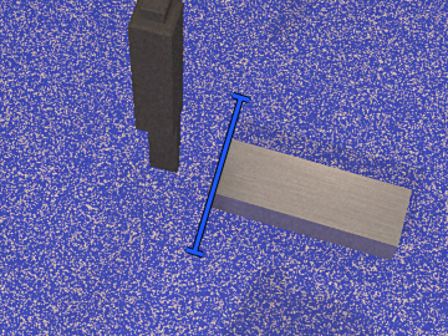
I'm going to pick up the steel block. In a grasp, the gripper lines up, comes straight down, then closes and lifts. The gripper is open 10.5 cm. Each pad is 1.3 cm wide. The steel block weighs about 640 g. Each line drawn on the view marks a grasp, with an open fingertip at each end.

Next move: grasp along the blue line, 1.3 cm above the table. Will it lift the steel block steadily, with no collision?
No
